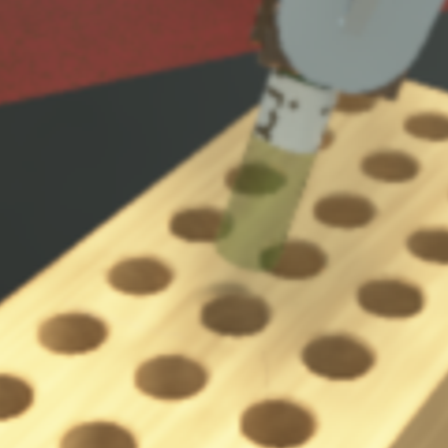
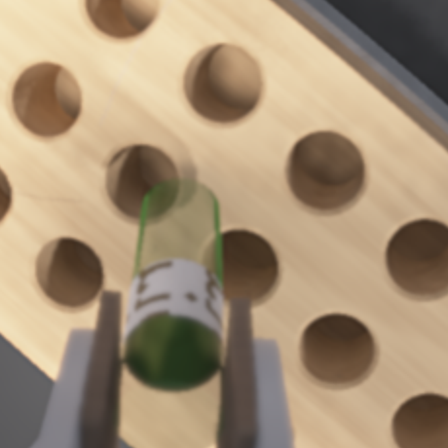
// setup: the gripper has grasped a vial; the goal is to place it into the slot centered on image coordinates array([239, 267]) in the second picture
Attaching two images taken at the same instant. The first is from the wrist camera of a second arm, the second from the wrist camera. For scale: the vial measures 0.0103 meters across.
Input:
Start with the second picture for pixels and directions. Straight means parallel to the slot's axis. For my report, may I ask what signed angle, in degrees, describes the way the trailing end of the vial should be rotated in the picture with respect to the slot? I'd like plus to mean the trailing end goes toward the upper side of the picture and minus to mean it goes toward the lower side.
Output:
+16.7°
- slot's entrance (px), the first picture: [291, 258]
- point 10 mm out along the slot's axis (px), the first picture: [296, 206]
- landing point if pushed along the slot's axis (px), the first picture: [242, 285]
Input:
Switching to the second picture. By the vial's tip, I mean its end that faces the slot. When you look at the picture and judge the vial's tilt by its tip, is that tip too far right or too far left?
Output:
The tip is too far left.
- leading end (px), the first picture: [244, 258]
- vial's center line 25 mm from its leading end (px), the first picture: [296, 108]
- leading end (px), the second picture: [181, 209]
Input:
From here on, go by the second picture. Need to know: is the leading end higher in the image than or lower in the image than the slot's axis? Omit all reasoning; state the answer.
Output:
higher
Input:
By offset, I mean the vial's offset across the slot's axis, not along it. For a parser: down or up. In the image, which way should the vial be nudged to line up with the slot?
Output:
down
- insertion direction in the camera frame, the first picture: [-0.03, 0.78, 0.62]
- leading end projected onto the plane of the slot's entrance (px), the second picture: [189, 200]
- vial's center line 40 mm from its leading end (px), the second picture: [168, 421]
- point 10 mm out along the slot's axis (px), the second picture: [226, 290]
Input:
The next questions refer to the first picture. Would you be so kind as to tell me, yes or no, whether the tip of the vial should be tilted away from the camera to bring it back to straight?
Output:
Yes
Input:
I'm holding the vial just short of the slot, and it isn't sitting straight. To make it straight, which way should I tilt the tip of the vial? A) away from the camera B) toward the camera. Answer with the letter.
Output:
A
